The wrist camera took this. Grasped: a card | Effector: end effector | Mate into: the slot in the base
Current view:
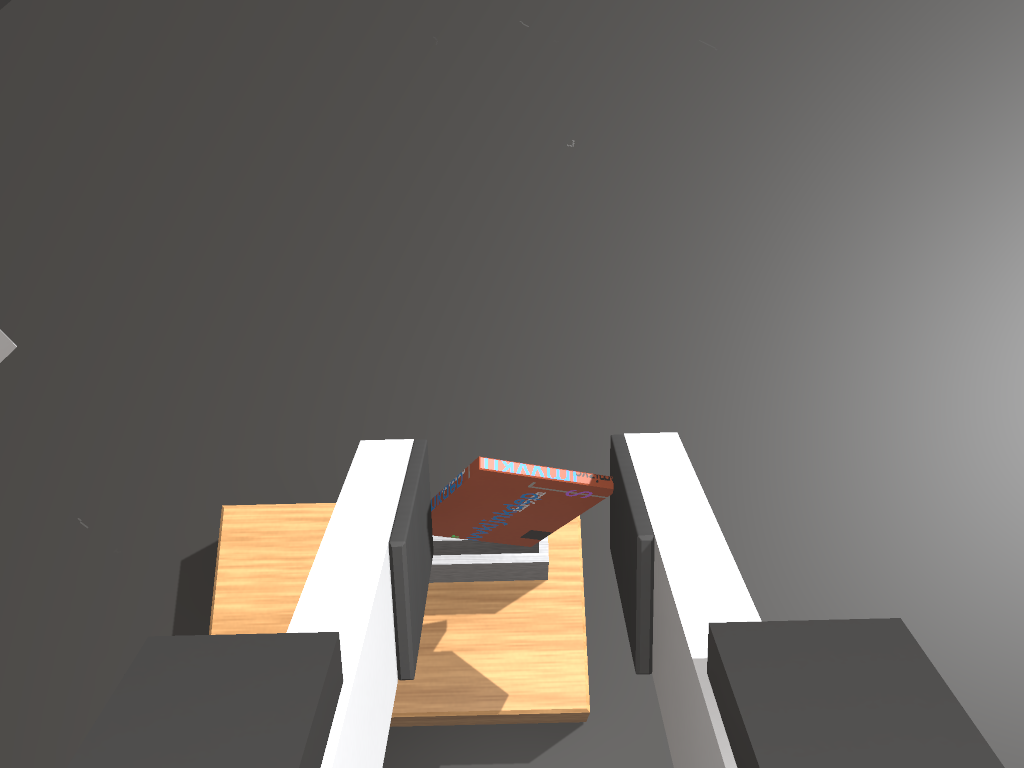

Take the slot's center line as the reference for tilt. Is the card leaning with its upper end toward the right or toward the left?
Its upper end is leaning toward the right.
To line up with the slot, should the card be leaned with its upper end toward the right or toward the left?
Its upper end should be leaned toward the left.
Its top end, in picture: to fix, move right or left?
left
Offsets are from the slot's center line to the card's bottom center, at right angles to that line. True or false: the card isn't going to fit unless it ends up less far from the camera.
False
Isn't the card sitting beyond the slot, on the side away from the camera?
No
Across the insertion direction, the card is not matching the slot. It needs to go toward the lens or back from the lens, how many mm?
Back from the lens, 1.4 mm.
